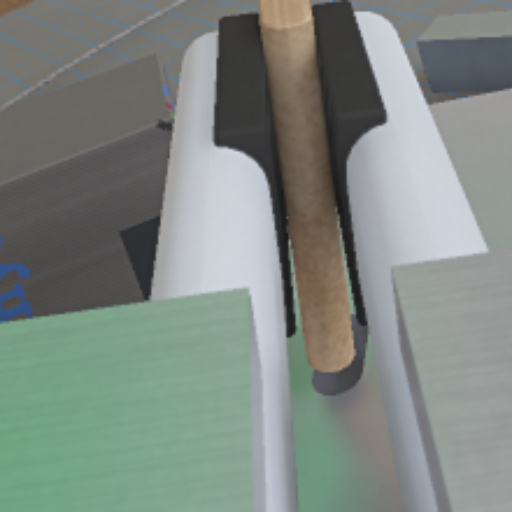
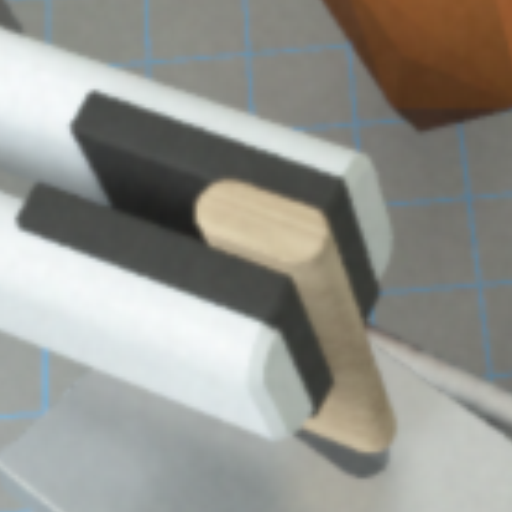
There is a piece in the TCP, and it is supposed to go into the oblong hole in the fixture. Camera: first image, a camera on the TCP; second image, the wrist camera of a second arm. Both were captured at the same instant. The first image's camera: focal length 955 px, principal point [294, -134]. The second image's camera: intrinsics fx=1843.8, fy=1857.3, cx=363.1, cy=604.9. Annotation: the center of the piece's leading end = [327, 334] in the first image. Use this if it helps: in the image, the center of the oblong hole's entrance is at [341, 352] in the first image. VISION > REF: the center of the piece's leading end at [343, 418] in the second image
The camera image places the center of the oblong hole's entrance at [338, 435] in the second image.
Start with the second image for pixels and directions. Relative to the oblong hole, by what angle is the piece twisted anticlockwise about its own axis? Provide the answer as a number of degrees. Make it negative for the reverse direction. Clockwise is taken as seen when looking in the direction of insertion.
14

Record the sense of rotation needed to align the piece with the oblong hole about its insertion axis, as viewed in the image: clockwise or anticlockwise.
clockwise

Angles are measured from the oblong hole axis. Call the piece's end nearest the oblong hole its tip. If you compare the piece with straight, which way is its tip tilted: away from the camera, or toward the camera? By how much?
Away from the camera, 7 degrees

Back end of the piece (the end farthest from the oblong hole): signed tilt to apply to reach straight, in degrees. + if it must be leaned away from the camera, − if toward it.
7°

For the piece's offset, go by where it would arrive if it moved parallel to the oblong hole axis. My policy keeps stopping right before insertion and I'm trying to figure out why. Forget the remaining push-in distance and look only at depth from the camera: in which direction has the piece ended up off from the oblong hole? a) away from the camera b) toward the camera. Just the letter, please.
a

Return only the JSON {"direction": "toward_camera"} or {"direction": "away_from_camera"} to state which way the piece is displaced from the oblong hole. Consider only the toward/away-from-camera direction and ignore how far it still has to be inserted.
{"direction": "away_from_camera"}

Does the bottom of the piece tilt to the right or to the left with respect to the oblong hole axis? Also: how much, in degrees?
right, 8 degrees

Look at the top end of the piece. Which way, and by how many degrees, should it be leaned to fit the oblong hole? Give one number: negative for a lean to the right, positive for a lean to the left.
-8°
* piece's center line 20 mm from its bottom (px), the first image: [310, 203]
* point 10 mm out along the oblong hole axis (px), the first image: [319, 289]
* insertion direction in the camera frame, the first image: [0.30, 0.94, 0.18]
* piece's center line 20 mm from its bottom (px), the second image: [313, 345]
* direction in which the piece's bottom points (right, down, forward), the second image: [0.16, 0.32, 0.93]
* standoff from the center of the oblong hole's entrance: 3 mm
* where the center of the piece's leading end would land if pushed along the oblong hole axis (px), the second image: [344, 431]
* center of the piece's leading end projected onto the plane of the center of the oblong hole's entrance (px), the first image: [334, 352]

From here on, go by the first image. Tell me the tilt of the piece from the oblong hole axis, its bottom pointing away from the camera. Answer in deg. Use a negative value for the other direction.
4

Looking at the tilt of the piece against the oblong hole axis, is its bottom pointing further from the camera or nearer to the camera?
further
